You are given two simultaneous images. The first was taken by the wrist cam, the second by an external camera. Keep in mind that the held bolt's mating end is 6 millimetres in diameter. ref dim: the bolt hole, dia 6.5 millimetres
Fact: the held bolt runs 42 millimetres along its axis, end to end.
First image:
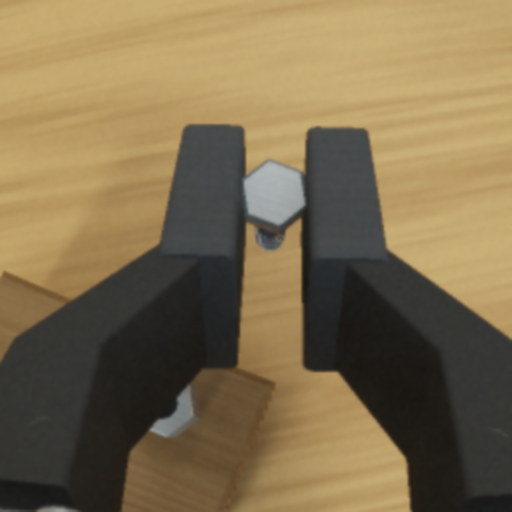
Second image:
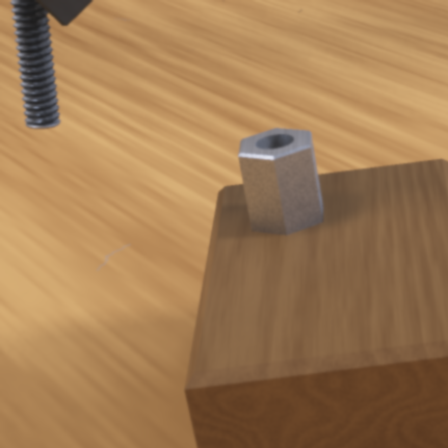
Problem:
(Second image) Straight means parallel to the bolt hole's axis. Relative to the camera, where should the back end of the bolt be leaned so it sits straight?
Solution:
Toward the camera
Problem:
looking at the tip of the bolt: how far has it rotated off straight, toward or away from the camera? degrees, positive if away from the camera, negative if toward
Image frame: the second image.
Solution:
-2°
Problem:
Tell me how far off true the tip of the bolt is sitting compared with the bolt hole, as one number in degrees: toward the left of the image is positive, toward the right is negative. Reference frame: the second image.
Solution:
7°
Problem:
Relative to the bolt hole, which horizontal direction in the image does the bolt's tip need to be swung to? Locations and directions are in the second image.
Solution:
Right
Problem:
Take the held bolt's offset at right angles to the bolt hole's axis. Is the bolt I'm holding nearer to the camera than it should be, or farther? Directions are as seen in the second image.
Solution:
It's farther than it should be.
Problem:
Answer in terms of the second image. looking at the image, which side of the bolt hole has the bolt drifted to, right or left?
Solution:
left
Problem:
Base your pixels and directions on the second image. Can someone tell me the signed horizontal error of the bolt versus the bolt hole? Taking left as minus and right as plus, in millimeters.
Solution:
-36.6 mm
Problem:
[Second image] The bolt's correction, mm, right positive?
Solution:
36.6 mm
